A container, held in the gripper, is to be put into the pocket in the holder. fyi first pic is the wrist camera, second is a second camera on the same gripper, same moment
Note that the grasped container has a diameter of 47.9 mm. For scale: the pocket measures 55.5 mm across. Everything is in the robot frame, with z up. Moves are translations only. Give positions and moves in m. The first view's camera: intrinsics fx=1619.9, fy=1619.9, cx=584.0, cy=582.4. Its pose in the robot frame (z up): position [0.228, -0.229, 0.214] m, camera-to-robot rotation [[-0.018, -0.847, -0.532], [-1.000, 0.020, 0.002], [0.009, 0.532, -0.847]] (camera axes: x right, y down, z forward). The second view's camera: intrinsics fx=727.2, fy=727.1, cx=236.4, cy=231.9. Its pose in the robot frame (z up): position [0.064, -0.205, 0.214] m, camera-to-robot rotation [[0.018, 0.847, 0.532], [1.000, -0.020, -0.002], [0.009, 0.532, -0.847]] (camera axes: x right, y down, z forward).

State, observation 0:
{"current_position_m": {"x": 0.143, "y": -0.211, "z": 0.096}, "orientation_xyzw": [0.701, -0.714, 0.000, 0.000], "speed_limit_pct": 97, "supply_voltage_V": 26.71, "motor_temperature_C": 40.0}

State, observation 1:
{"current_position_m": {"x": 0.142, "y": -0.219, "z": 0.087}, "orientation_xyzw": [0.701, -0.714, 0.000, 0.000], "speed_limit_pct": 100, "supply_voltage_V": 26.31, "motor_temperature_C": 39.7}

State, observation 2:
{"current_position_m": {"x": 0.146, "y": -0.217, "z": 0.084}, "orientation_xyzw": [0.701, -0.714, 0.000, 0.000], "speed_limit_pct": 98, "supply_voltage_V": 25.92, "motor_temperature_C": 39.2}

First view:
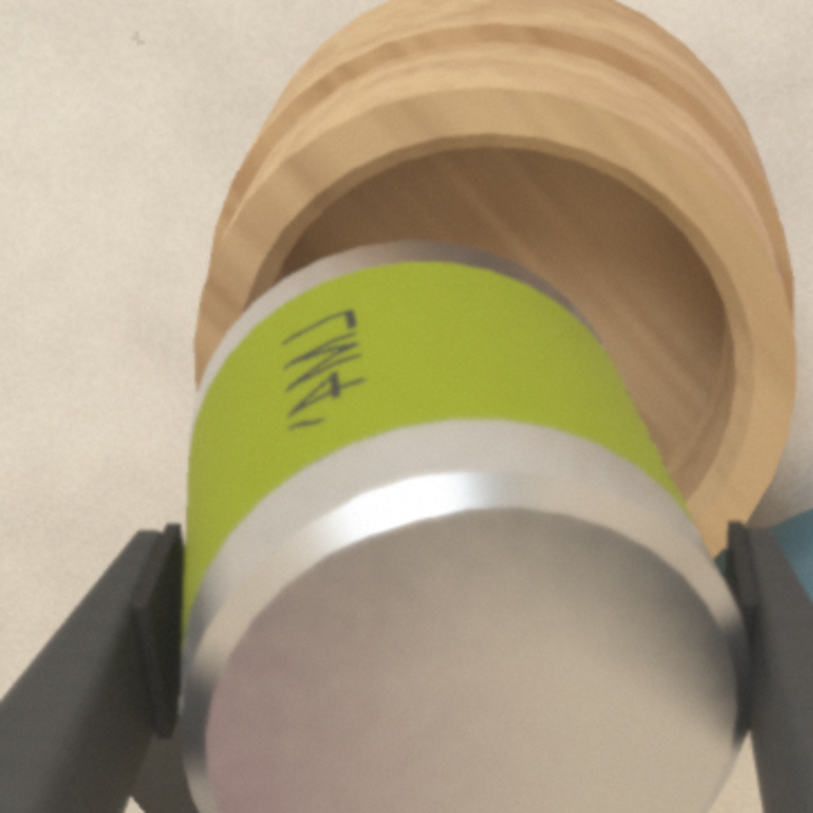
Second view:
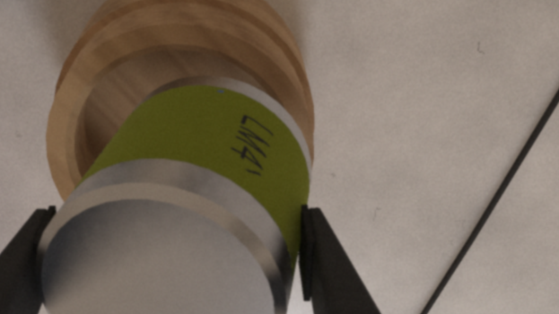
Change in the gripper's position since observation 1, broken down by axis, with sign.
{"x": 0.004, "y": 0.002, "z": -0.003}
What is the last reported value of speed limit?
98%
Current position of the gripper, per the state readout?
{"x": 0.146, "y": -0.217, "z": 0.084}
